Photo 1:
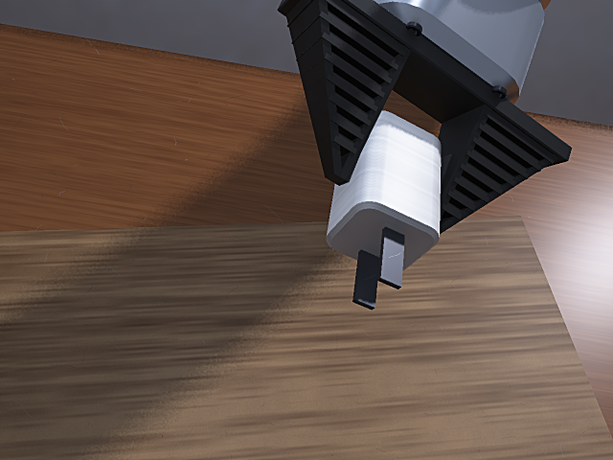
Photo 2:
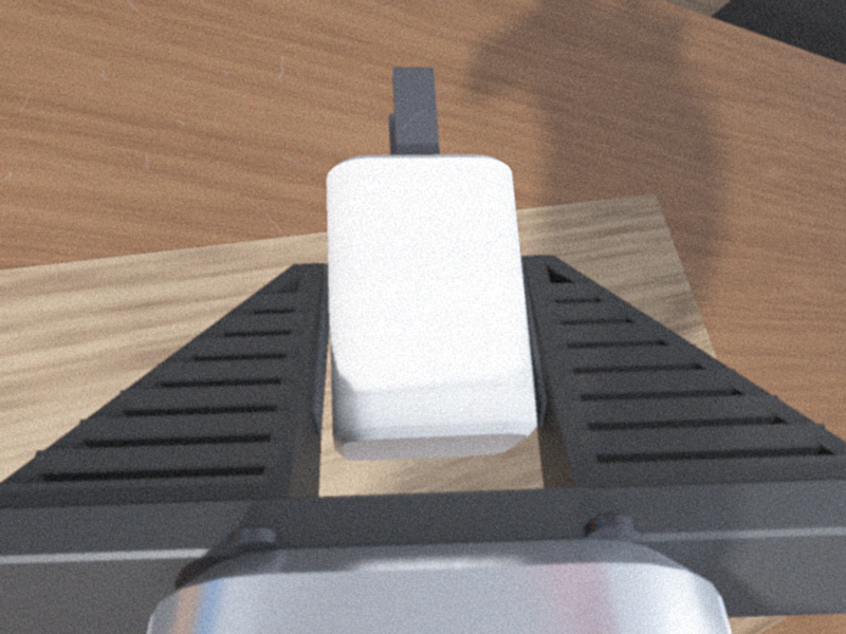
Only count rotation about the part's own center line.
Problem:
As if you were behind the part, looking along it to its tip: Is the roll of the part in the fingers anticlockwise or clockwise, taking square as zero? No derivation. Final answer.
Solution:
clockwise
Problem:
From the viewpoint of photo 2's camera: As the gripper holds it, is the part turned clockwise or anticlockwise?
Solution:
clockwise
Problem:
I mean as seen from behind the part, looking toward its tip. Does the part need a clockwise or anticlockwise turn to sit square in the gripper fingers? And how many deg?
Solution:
6° anticlockwise
